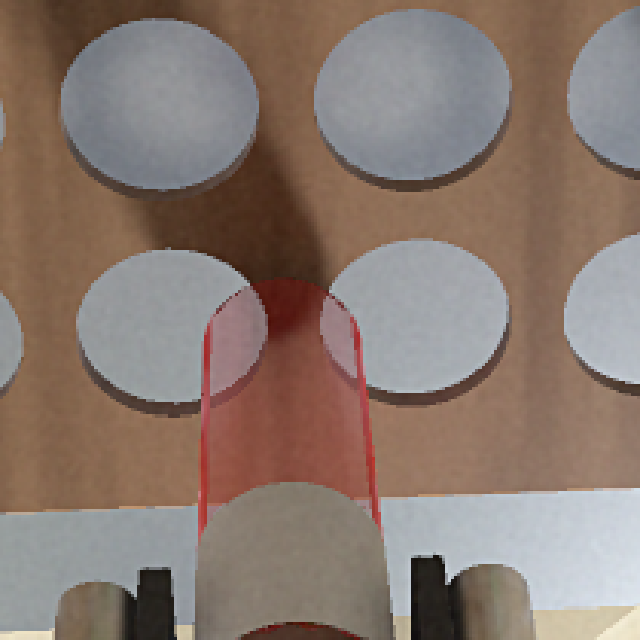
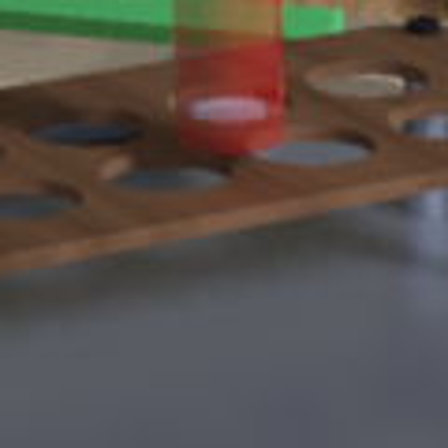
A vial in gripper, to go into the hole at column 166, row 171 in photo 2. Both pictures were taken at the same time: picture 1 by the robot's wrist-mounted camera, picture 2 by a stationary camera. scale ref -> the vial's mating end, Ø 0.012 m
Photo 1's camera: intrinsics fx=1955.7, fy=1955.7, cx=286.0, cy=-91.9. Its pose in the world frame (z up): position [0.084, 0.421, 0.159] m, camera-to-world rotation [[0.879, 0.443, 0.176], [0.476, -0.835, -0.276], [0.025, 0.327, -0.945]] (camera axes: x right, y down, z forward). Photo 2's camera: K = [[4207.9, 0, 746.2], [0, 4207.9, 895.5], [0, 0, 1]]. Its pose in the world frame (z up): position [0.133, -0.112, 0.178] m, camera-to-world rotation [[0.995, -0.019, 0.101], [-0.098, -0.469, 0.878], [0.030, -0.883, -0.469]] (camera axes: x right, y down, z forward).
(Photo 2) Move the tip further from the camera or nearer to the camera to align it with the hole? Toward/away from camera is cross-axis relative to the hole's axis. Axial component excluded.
nearer
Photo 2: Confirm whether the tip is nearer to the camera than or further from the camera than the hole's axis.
further
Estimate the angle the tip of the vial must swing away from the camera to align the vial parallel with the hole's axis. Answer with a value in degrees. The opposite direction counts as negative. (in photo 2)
0
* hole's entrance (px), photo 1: (171, 334)
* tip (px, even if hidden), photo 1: (281, 341)
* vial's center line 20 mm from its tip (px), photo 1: (288, 503)
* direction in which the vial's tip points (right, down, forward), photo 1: [-0.02, -0.33, 0.94]
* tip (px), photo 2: (231, 140)
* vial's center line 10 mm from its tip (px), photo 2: (228, 54)
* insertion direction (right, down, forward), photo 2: [-0.03, 0.88, 0.47]
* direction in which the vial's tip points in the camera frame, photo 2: [-0.03, 0.88, 0.47]
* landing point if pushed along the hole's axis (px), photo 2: (231, 158)
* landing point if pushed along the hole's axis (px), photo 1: (281, 327)
